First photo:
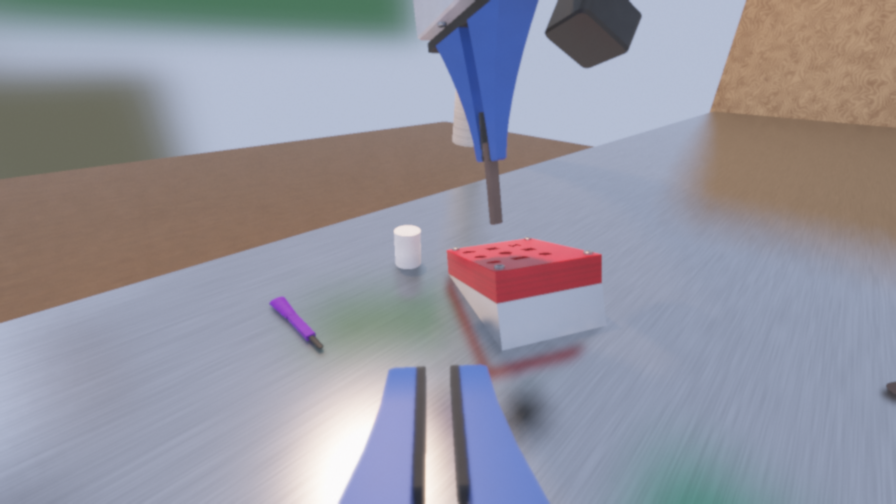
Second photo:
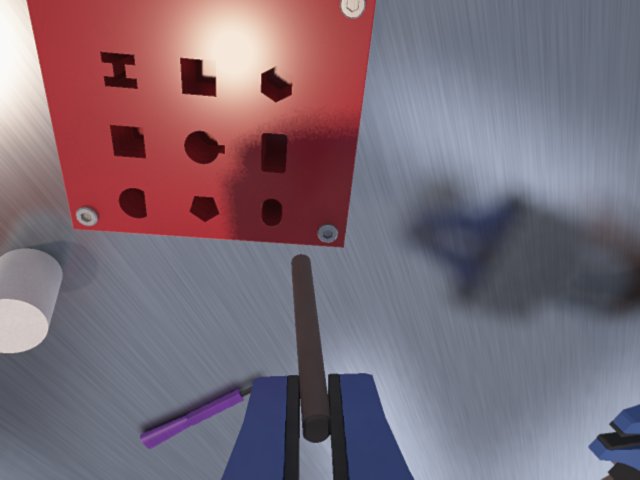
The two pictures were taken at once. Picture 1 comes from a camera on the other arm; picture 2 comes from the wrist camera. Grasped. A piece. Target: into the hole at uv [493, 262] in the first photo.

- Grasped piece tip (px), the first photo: [496, 223]
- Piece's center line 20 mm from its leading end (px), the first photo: [493, 188]
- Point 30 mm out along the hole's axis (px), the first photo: [491, 212]
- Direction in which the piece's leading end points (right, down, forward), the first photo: [0.12, 0.94, 0.30]
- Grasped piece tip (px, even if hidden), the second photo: [300, 265]
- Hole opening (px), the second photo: [271, 213]
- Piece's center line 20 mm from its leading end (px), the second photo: [306, 323]
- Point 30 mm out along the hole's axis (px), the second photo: [261, 270]
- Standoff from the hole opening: 24.6 mm
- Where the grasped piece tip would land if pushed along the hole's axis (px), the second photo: [303, 220]
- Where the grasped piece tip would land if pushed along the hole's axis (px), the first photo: [498, 265]
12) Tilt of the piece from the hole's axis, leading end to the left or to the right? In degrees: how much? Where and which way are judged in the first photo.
1.7° right
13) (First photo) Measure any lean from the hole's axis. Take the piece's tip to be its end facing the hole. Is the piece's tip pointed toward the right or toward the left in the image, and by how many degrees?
Toward the right, 1.7°
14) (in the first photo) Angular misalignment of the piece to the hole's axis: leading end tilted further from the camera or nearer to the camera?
Further
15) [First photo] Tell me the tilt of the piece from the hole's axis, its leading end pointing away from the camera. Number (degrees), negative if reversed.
6.6
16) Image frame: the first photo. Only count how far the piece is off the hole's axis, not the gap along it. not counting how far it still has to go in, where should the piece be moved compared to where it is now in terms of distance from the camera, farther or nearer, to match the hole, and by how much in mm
farther, 9.0 mm
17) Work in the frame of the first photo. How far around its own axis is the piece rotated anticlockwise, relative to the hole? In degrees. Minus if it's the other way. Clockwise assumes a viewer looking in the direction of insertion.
4.9
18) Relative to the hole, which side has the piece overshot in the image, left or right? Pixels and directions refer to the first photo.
Right
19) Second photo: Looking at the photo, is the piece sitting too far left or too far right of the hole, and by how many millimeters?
Too far right, 9.3 mm
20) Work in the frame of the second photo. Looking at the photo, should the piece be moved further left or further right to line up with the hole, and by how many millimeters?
Further left, 9.3 mm
